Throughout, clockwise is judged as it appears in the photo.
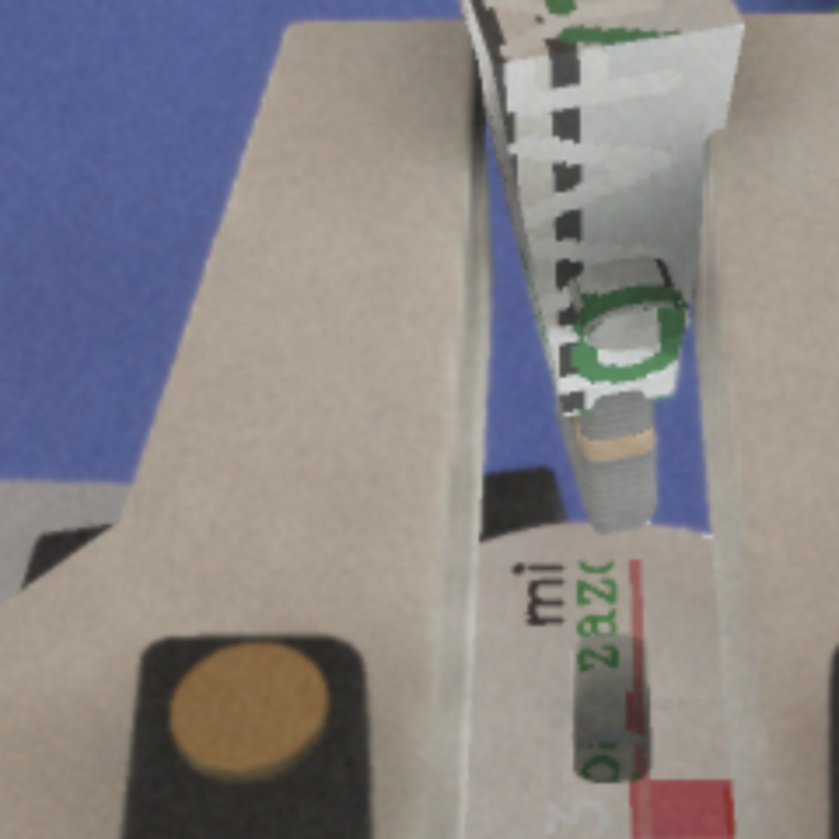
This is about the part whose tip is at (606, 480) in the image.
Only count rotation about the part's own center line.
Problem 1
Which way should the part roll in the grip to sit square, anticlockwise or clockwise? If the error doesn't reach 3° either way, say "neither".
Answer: clockwise

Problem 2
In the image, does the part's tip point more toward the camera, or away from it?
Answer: away
